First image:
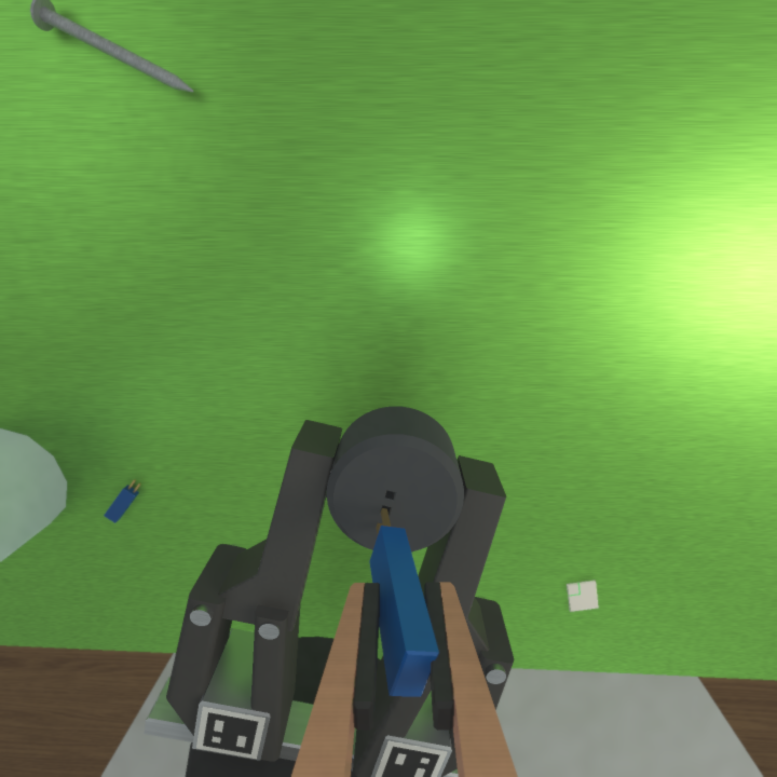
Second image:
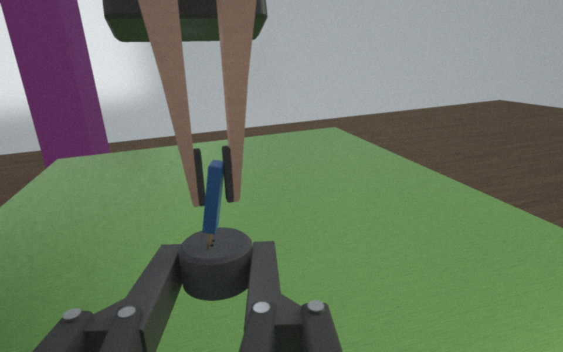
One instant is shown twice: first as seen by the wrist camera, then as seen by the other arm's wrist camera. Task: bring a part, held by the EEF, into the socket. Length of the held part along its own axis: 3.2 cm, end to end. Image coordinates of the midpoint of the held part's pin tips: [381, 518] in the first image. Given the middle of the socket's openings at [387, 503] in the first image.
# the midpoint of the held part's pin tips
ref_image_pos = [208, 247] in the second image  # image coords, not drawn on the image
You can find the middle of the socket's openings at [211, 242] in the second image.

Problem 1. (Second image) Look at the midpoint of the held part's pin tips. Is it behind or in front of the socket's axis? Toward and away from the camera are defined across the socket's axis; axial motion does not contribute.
in front
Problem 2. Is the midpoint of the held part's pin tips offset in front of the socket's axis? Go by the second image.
yes
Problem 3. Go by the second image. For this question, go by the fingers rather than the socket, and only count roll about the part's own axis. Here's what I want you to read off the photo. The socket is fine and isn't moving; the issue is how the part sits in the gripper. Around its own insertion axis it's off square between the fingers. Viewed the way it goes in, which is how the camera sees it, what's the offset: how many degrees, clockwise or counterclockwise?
16.5 degrees clockwise
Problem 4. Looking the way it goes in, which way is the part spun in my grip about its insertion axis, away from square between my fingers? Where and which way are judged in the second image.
Clockwise
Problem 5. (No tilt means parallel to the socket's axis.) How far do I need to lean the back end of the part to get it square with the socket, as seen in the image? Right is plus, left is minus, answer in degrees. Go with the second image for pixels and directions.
-9.8°
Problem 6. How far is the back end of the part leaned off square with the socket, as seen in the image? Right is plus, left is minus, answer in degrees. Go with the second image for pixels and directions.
9.8°
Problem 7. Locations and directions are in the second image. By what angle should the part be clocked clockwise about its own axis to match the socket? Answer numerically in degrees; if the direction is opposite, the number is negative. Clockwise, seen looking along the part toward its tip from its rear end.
-1.3
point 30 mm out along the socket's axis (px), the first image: [382, 637]
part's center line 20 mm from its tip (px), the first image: [398, 600]
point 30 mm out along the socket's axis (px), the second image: [204, 165]
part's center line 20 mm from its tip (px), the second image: [213, 196]
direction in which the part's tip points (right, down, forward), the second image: [-0.15, 0.94, 0.31]
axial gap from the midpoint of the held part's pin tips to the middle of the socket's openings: 0.3 mm
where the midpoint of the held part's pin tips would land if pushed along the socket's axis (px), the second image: [208, 247]
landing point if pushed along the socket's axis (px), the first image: [381, 517]
